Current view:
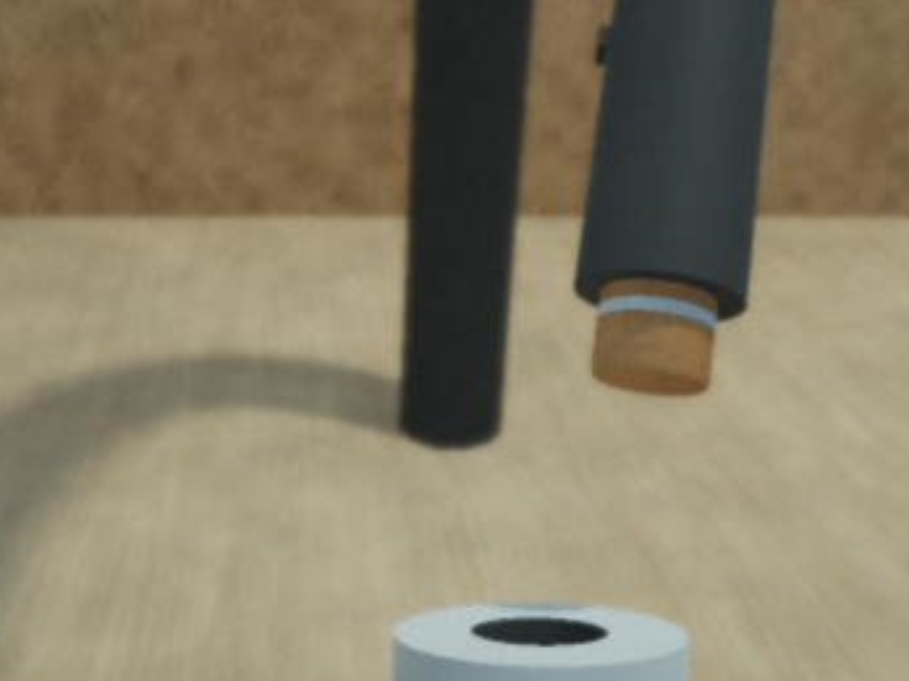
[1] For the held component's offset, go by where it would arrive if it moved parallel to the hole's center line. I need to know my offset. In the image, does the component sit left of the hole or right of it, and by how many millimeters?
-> Right of it, 10 mm
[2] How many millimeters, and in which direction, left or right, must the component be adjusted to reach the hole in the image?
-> 10 mm, left
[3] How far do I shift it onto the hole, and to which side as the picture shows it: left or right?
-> 10 mm to the left
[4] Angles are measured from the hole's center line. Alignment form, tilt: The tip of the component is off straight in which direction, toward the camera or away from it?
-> The tip is off straight by 11° toward the camera.
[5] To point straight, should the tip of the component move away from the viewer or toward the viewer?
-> away
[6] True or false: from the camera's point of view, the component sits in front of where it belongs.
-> False
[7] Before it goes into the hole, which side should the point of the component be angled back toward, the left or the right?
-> It should be angled back toward the right.
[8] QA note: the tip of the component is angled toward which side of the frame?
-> Left
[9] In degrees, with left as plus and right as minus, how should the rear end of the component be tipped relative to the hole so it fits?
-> +8°
